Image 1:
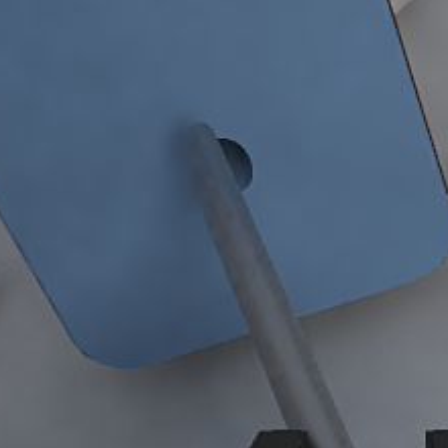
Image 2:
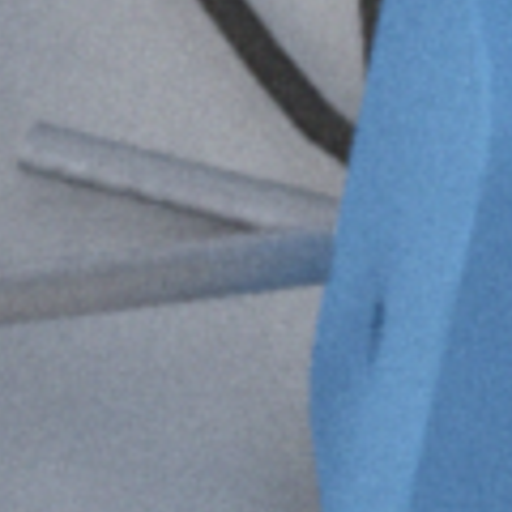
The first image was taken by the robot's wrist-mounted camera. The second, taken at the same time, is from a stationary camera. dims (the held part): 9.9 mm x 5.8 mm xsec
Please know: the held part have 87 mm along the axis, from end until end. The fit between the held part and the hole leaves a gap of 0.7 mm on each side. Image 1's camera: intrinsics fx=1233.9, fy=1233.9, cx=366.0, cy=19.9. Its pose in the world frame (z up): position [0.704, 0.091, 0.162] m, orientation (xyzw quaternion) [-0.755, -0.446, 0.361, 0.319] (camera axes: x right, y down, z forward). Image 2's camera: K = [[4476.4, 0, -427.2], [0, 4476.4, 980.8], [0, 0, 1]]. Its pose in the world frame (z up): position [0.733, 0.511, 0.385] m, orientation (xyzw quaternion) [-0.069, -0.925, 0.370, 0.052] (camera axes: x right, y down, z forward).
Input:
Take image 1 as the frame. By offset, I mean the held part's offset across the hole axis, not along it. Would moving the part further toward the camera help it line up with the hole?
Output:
No

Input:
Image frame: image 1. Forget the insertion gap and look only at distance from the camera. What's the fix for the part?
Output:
Move it away from the camera.

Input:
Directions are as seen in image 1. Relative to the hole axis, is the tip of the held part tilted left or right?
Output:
left

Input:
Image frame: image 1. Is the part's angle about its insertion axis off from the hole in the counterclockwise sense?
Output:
No.

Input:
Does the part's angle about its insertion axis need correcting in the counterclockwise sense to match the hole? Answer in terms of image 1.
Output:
Yes.

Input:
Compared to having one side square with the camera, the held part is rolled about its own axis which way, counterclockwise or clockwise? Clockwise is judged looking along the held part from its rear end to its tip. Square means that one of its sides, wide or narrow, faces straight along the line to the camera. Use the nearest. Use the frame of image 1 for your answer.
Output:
clockwise

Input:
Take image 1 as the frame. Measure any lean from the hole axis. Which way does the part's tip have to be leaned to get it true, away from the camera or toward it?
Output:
Away

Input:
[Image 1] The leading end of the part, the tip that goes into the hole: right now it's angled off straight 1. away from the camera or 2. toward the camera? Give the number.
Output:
2
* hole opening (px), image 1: (228,166)
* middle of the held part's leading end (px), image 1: (199,149)
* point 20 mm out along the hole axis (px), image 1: (237,250)
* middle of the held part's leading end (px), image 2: (326,253)
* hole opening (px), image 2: (375,333)
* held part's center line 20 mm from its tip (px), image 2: (167,274)
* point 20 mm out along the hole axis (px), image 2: (215,325)
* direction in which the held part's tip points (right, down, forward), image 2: [0.99, -0.14, 0.08]
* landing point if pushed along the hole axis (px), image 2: (389,257)
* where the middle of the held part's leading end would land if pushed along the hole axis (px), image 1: (196,118)

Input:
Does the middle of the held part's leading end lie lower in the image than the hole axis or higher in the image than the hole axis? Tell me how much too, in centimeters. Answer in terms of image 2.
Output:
0.94 cm higher

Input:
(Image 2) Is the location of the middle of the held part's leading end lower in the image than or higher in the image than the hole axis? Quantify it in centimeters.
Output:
0.94 cm higher
